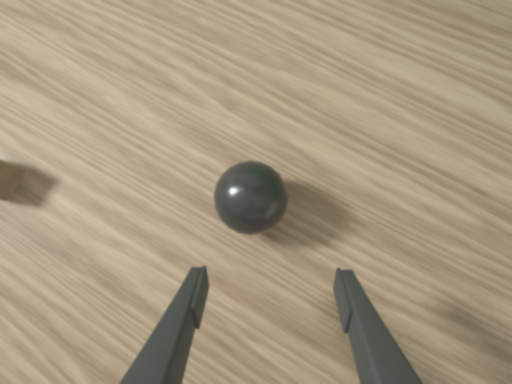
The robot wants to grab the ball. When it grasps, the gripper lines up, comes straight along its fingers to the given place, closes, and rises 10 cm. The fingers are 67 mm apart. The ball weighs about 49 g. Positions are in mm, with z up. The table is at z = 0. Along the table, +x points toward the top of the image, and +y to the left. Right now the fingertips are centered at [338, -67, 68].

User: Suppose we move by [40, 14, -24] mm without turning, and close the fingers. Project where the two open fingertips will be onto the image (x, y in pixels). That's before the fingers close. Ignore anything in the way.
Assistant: [198, 211] and [300, 211]

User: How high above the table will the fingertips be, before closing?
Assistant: 44 mm

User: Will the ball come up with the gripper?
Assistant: No
